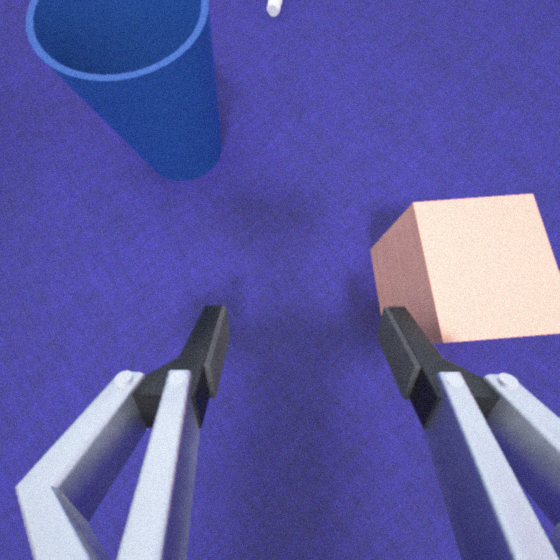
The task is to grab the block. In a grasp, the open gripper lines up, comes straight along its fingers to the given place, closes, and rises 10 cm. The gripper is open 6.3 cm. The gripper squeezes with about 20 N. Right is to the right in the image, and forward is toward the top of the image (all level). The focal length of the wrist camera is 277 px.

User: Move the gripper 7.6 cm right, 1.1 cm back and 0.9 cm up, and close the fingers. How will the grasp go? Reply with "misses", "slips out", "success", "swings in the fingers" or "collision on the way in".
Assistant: misses
